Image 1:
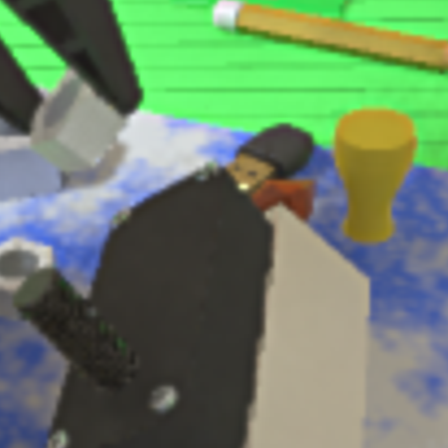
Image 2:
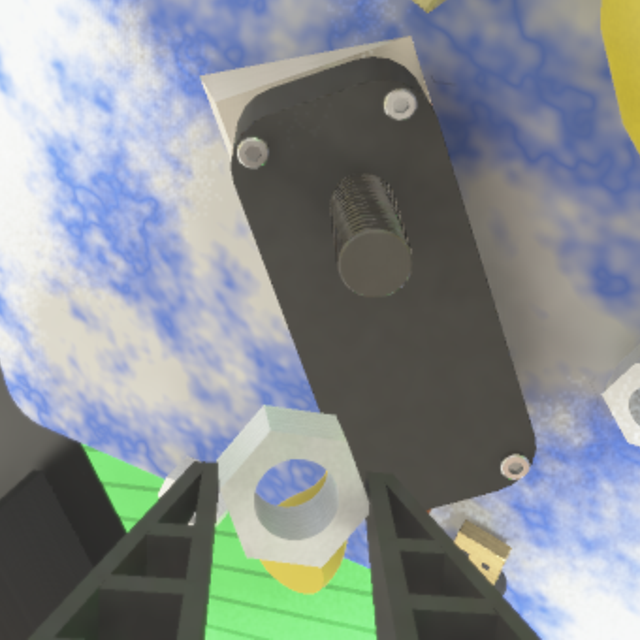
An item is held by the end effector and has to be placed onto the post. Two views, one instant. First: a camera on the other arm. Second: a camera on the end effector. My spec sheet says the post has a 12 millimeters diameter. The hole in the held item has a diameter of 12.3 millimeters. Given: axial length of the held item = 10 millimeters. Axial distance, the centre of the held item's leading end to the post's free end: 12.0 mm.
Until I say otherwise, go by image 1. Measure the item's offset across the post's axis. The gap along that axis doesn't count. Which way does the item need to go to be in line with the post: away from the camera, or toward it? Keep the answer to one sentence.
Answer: It needs to go toward the camera.

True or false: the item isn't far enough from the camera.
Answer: False

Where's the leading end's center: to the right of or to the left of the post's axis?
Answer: right

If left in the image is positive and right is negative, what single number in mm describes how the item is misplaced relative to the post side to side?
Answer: -31 mm

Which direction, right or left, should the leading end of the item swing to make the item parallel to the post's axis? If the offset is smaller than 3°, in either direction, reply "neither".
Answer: left

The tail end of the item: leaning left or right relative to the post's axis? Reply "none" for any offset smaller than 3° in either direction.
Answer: left

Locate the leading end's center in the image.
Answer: (100, 130)

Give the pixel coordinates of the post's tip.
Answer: (33, 285)

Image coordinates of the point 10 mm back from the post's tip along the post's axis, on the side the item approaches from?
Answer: (1, 251)

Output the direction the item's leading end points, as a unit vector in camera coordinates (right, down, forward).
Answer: [0.76, 0.50, 0.43]

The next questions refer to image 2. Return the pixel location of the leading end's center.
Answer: (288, 469)

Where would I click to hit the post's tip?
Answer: (375, 264)

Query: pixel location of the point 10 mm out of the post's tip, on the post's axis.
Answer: (381, 292)

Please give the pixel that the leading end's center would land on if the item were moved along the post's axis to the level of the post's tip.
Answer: (287, 425)

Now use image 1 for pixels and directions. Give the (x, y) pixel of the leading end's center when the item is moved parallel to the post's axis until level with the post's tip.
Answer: (136, 172)
